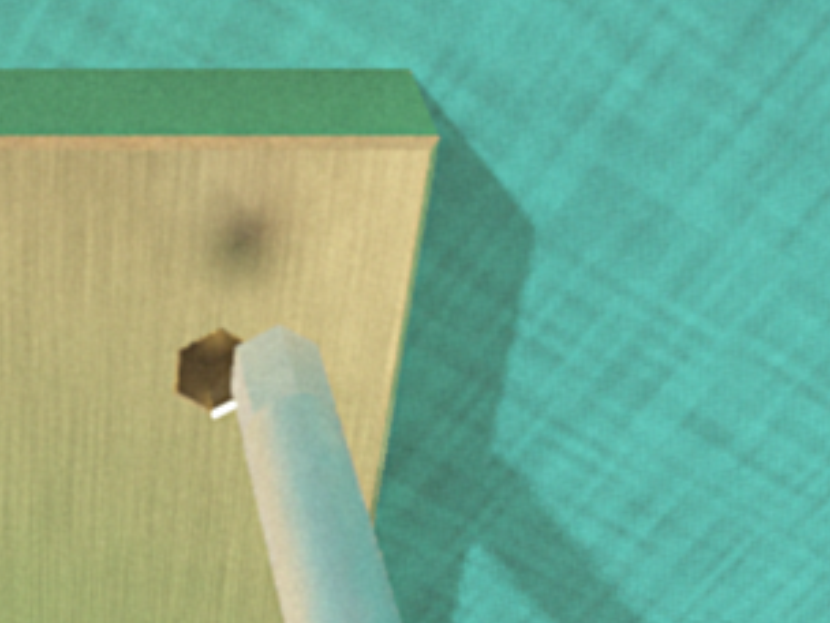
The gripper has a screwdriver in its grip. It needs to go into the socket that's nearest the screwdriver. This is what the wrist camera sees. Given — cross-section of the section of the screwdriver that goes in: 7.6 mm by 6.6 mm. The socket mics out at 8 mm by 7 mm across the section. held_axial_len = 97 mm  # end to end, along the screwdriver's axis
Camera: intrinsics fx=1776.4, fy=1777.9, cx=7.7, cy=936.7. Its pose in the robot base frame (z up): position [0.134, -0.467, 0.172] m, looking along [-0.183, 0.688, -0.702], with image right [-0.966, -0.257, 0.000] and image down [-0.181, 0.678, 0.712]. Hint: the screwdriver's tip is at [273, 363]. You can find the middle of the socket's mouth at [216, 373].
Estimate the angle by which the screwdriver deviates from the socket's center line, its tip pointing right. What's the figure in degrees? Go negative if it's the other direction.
-1.7
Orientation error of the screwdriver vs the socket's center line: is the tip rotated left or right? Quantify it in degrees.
1.7 degrees left
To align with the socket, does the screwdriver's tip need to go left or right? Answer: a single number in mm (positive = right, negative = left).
-5
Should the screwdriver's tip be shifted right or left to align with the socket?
Left
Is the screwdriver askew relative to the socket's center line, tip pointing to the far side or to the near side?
Near side
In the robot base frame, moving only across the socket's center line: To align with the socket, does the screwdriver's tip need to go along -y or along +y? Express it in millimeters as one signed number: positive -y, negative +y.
-7
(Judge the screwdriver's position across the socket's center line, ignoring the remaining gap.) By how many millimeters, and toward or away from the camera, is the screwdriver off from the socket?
6 mm toward the camera.
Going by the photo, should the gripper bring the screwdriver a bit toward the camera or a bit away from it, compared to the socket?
A bit away from the camera, 6 mm.
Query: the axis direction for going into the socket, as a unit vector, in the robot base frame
[0.00, 0.00, -1.00]
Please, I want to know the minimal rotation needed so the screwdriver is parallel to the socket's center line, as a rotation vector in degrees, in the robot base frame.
[4, 5, 0]
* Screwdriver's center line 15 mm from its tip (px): [302, 475]
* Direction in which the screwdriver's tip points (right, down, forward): [-0.06, -0.77, 0.63]
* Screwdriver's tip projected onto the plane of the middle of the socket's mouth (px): [259, 298]
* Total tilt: 6.3 degrees
